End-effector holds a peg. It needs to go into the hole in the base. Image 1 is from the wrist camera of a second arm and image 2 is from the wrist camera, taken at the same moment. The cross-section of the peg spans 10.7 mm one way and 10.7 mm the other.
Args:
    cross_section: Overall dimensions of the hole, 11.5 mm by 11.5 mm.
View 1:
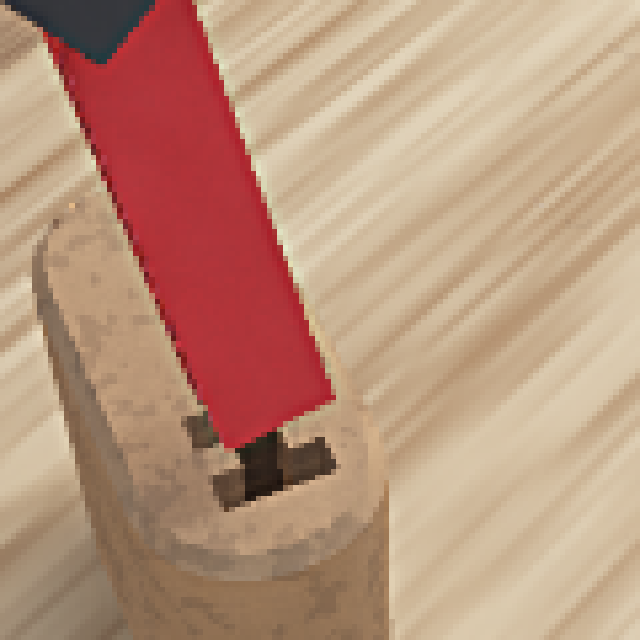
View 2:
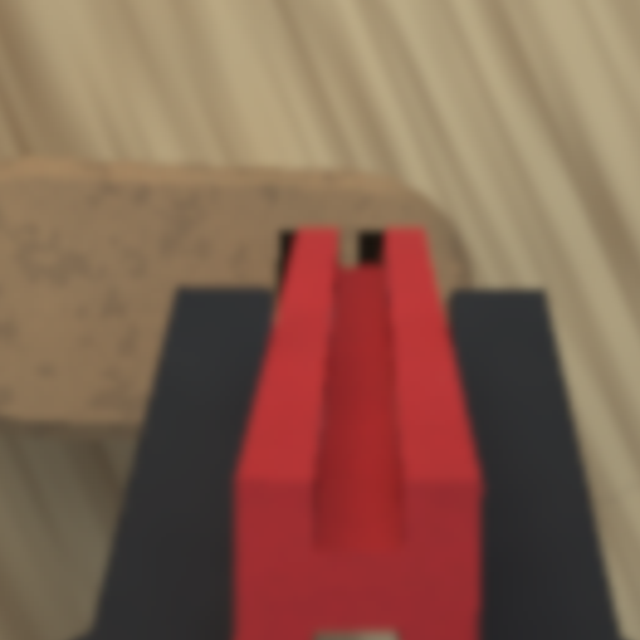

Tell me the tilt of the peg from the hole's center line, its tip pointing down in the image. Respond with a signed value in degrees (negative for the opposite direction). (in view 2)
-8

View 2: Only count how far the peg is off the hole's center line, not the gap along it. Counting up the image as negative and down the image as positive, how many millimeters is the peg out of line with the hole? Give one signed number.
-1 mm

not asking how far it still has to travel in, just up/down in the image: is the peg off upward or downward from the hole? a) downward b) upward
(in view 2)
b

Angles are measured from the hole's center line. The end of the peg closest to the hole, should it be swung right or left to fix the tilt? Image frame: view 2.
It should be swung left.

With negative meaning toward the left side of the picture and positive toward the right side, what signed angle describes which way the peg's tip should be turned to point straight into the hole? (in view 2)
-14°
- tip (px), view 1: (261, 392)
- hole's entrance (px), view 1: (259, 444)
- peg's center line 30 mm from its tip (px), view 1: (156, 124)
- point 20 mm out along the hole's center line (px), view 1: (243, 305)
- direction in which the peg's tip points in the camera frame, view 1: [0.24, 0.67, 0.71]
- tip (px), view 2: (361, 287)
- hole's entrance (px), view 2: (339, 292)
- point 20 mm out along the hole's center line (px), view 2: (399, 300)
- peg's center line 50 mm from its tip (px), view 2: (359, 417)
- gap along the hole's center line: 8 mm
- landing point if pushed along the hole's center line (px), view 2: (340, 284)
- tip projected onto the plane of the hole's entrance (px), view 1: (266, 441)

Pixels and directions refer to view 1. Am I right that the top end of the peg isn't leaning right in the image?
Yes

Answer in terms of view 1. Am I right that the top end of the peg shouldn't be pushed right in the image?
No

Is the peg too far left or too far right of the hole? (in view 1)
right
